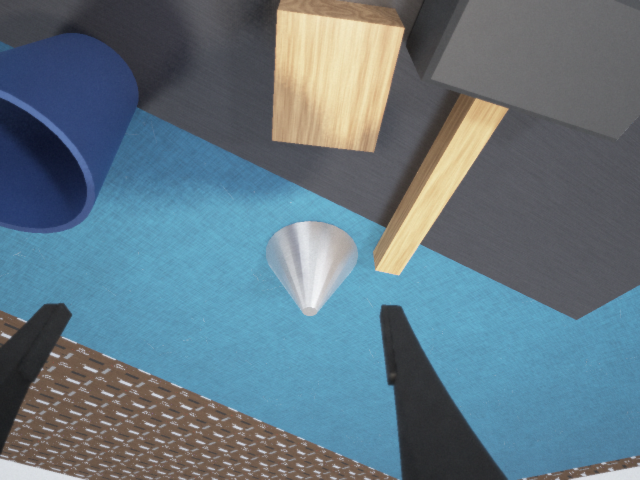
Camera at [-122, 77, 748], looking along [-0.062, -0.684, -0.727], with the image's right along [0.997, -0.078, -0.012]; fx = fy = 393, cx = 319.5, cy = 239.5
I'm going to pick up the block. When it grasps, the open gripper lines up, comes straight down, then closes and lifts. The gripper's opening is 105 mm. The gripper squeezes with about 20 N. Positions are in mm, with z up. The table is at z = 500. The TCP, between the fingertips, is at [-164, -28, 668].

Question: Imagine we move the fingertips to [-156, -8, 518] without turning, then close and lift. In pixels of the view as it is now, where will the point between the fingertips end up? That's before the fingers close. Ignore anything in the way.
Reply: [277, 76]

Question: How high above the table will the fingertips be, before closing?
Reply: 18 mm

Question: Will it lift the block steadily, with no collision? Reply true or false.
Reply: false
